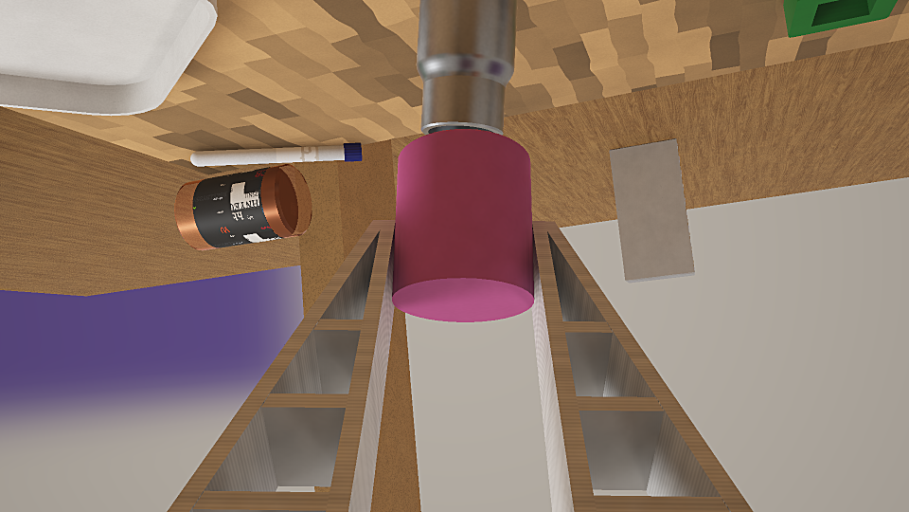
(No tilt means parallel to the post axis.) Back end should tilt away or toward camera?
away
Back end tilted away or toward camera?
toward
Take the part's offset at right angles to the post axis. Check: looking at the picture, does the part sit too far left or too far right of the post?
Too far right
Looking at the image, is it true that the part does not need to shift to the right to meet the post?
Yes
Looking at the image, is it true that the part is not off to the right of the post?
No
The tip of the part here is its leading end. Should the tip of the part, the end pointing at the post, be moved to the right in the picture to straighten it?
Yes
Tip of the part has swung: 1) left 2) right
1
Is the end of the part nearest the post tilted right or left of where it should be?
left
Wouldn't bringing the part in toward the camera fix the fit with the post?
No
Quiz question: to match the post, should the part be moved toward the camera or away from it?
Away from it
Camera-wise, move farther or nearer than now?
Farther
